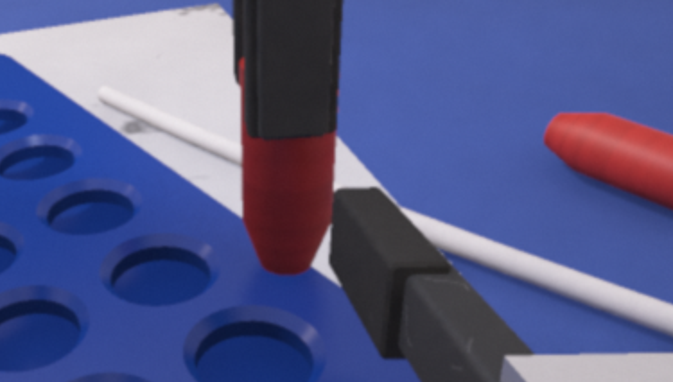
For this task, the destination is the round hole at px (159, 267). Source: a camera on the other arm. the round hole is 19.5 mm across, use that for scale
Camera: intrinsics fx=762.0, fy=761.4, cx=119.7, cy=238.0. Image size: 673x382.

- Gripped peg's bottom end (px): (285, 261)
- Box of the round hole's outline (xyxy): [109, 238, 210, 299]
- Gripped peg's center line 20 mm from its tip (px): (287, 165)
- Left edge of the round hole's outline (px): (109, 268)
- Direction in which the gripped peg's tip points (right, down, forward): [0.09, 0.86, 0.51]
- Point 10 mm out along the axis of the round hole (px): (156, 224)
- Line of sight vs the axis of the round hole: 53.1°
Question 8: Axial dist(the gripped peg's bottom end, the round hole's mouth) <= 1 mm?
Yes
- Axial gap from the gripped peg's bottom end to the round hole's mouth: 0.5 mm
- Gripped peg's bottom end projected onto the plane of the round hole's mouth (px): (285, 263)
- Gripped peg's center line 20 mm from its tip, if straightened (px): (289, 168)
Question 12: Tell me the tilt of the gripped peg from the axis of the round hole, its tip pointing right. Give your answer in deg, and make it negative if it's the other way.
0.6
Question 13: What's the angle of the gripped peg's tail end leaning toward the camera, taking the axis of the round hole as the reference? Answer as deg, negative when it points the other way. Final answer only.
-4.0
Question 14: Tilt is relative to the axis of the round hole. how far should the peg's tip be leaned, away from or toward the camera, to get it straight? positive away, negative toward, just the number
+4.0°
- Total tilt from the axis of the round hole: 4.1°
